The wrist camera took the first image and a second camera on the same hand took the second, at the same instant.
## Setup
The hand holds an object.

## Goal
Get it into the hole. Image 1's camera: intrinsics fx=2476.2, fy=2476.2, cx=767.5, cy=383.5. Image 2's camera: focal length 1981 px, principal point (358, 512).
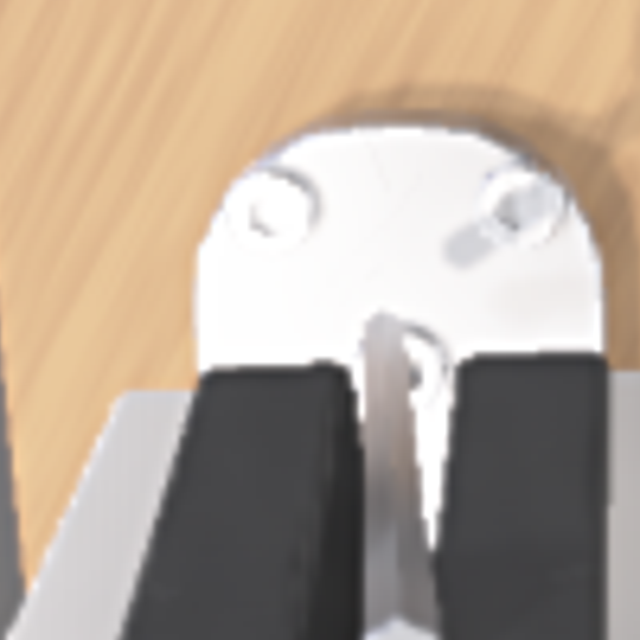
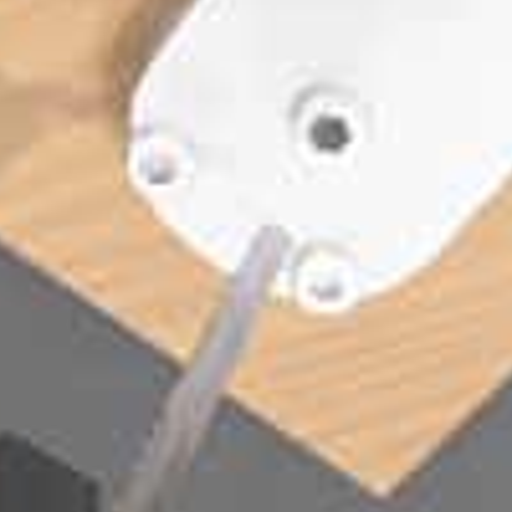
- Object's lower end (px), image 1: (384, 332)
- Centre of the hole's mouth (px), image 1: (397, 373)
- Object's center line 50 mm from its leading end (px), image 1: (396, 531)
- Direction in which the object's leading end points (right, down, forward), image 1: [-0.16, -0.19, 0.97]
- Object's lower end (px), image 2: (275, 236)
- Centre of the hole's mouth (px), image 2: (329, 135)
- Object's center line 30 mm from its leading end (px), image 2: (151, 485)
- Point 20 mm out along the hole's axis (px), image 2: (290, 273)
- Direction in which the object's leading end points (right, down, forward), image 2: [0.23, -0.63, 0.74]
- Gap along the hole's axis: 0.84 cm
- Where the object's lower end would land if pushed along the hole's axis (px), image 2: (291, 180)
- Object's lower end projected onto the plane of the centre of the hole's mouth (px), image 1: (391, 299)
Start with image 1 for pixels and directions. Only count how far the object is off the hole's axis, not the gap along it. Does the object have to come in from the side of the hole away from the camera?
No
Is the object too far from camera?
No
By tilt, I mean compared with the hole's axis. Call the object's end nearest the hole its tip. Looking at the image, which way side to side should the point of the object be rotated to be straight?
Right
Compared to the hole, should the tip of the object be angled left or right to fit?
Right.
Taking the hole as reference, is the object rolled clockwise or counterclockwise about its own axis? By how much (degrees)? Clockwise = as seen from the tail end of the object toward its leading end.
Hard to tell from this view: probably between 16° clockwise and 16° counterclockwise. I'd look again from closer, or from another side.
